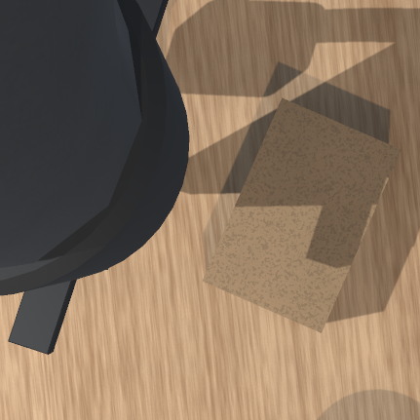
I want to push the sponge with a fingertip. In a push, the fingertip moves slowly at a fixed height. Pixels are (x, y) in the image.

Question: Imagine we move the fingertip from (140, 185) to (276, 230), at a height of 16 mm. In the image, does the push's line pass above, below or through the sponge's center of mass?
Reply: Below it

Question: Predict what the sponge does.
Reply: It slides, and turns counterclockwise by about 10° (seen from above).
